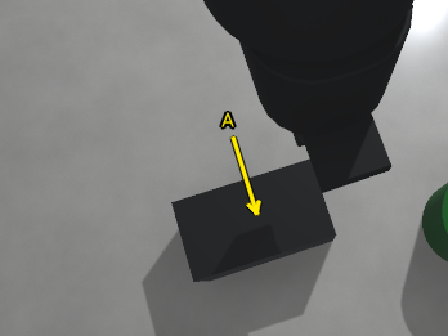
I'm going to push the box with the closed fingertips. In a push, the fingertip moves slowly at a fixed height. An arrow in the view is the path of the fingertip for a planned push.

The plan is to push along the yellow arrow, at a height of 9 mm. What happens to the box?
It slides along with almost no turn.
